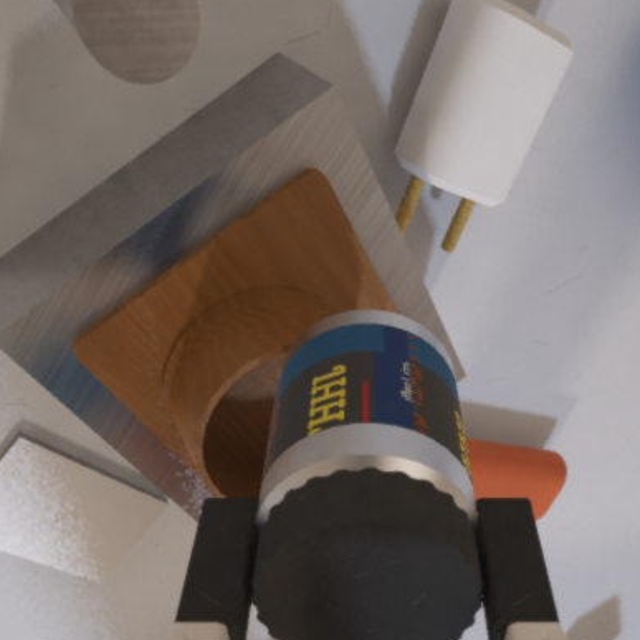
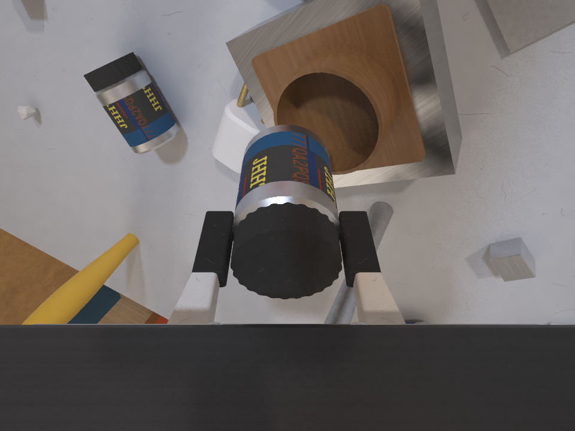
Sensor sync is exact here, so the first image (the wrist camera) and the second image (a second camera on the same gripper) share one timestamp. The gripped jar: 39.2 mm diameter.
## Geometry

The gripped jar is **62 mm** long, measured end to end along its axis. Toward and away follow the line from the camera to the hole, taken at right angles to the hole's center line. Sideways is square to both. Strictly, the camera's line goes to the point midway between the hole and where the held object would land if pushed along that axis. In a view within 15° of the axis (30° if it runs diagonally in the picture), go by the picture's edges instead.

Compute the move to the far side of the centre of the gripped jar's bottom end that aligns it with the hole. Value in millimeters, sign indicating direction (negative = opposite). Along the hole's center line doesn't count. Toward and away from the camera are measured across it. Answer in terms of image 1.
7.9
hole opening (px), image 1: [297, 435]
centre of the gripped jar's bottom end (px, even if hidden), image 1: [367, 384]
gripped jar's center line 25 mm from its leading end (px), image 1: [367, 456]
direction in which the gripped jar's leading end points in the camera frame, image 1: [0.00, -0.69, 0.73]
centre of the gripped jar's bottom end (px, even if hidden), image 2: [286, 160]
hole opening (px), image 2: [324, 126]
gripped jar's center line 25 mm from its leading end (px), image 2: [286, 195]
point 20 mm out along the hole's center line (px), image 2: [307, 150]
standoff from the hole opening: 9.2 mm
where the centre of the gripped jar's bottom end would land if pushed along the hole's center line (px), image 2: [294, 150]
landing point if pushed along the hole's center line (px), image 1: [350, 364]
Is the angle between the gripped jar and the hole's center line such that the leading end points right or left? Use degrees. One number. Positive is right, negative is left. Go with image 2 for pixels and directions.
-21.2
